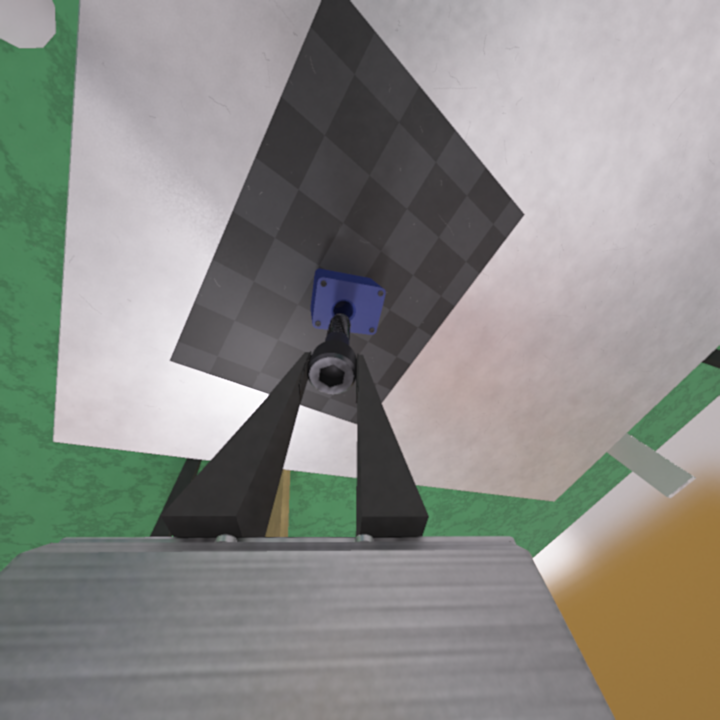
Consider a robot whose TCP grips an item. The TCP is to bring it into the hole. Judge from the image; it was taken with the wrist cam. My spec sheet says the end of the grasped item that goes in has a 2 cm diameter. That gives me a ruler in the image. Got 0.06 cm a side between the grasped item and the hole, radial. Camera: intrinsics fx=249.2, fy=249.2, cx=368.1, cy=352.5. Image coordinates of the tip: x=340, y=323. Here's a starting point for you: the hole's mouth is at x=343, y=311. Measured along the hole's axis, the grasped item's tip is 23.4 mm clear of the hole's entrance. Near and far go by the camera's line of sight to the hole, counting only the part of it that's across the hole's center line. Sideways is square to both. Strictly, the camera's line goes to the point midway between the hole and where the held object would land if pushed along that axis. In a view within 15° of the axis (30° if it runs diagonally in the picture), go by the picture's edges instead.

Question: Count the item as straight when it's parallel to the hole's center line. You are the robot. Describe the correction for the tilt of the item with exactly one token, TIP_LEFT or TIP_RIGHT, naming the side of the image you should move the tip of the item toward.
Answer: TIP_LEFT
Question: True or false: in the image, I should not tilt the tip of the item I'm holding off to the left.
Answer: False
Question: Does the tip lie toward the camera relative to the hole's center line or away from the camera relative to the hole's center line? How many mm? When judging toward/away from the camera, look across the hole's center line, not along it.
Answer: 1.2 mm away
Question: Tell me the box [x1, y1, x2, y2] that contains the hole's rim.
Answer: [333, 300, 354, 321]
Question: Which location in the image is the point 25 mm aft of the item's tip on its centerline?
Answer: x=338, y=334
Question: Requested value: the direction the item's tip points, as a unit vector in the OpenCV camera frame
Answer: [-0.04, -0.48, 0.88]
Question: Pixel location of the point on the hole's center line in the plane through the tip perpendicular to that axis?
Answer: x=347, y=319
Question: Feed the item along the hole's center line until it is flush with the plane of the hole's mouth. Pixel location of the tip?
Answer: x=337, y=315
